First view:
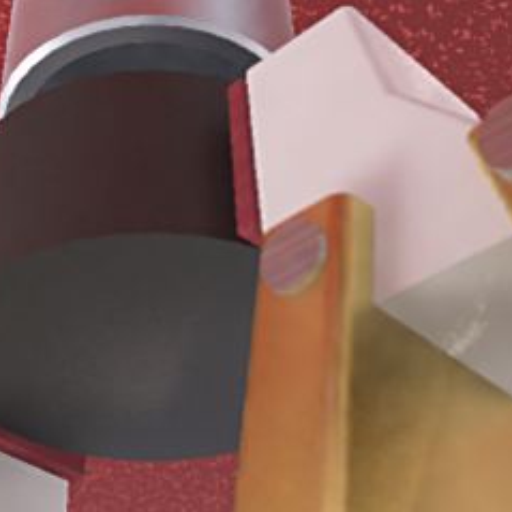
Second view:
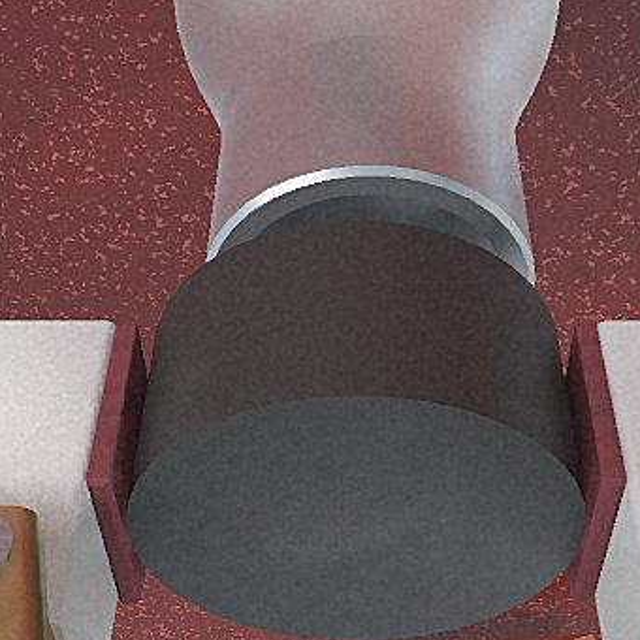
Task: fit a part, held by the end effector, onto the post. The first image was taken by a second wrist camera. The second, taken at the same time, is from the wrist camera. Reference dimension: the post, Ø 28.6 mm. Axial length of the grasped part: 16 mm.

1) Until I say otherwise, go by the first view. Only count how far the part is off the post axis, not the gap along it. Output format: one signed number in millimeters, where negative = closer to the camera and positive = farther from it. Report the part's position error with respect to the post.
2

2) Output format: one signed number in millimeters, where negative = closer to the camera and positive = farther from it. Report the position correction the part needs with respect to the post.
-2

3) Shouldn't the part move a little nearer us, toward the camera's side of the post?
Yes
